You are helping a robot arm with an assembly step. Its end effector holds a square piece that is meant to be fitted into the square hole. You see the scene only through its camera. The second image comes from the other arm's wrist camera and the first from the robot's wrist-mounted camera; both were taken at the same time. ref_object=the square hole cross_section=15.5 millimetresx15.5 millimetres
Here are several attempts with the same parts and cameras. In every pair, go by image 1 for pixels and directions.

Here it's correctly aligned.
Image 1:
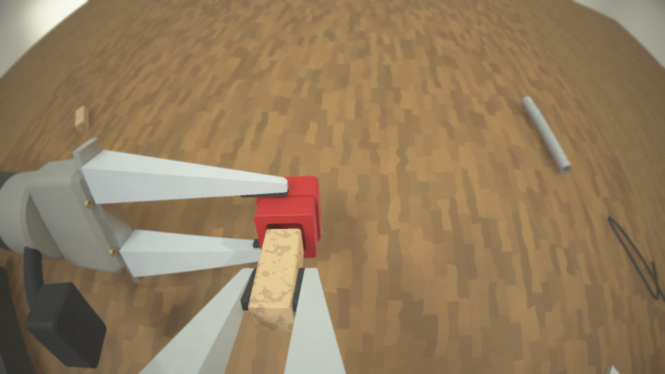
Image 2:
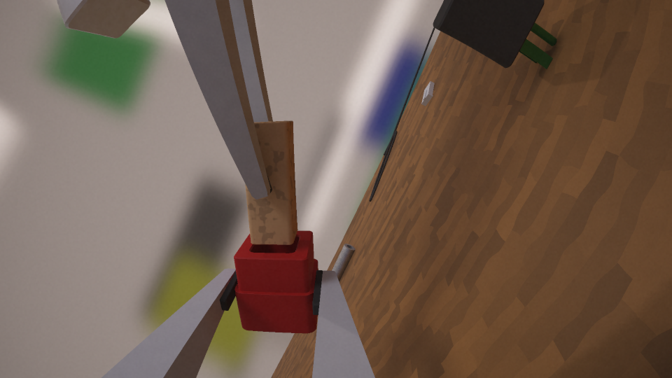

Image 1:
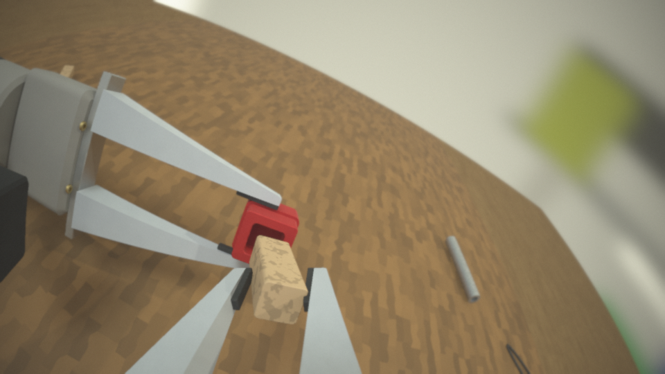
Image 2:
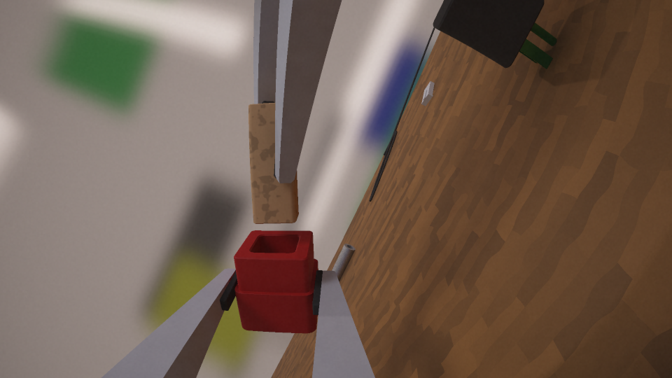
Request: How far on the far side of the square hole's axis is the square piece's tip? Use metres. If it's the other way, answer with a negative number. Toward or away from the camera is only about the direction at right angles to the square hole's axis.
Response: 0.001
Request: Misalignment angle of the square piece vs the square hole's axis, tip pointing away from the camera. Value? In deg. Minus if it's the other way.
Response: -1
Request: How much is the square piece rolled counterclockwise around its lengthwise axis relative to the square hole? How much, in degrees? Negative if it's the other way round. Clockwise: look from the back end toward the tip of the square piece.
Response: 3
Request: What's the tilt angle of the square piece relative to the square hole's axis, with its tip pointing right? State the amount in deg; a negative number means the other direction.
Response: -7
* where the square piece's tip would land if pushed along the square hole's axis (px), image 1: (269, 246)
